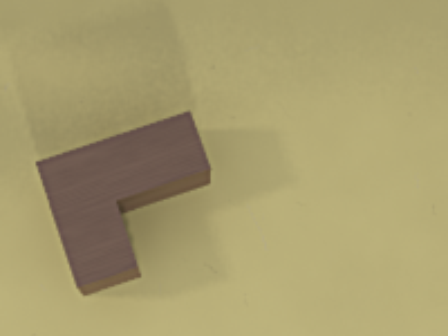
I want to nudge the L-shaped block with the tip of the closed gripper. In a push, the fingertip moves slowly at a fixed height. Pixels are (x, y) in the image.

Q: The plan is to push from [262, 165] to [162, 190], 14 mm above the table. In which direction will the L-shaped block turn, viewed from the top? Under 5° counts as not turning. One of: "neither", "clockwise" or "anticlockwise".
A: neither
